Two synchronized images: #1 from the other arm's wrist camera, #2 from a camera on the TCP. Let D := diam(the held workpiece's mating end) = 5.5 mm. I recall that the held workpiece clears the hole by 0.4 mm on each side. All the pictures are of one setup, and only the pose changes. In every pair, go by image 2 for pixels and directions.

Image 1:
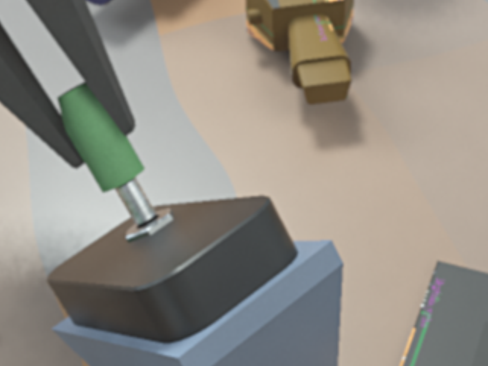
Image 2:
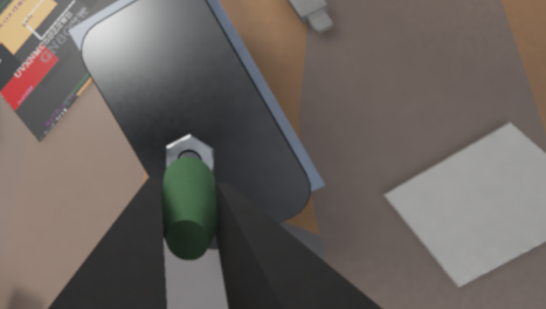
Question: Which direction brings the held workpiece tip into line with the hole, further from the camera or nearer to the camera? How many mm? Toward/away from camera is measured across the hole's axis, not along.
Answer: 0 mm

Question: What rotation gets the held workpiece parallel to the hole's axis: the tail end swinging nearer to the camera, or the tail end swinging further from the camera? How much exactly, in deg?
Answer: 0°

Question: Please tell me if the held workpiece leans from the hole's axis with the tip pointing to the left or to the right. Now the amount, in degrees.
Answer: 0°
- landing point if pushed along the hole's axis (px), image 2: [189, 161]

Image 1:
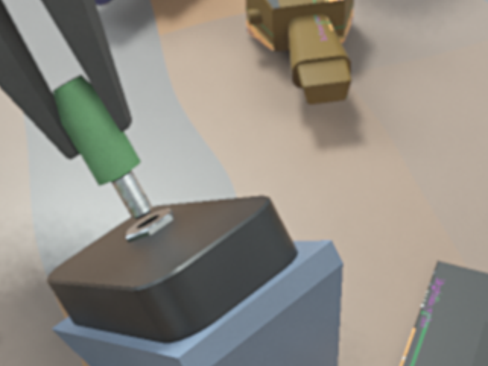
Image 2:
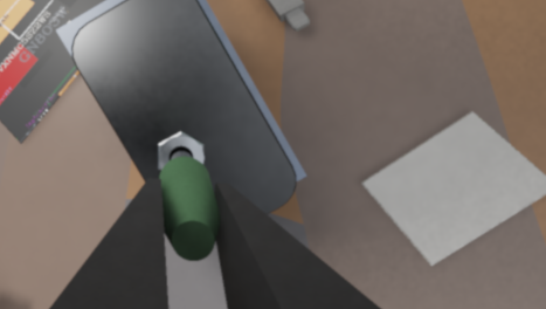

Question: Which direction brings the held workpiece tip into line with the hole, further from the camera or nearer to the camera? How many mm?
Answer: 0 mm

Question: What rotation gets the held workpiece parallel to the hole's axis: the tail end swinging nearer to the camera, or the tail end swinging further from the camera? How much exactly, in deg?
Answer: 0°

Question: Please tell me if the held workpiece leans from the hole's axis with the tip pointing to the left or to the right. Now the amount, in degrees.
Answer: 0°
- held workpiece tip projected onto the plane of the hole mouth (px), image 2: [181, 157]

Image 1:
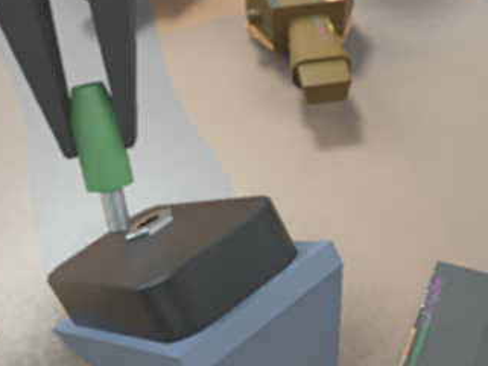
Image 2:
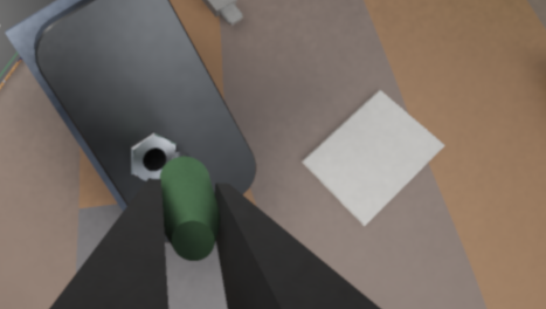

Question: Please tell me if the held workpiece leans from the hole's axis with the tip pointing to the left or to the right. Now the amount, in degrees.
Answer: 18° right
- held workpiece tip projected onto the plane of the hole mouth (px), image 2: [180, 159]
